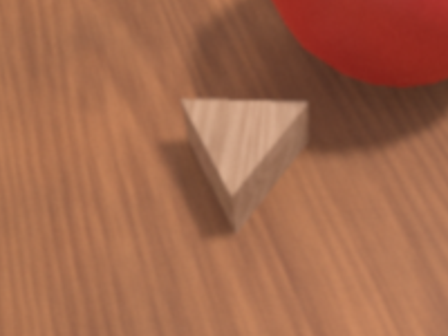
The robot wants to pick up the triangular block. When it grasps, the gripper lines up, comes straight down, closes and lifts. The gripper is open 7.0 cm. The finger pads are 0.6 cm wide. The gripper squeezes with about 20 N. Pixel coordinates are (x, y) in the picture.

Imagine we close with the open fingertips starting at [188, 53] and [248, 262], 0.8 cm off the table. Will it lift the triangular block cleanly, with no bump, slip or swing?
Yes
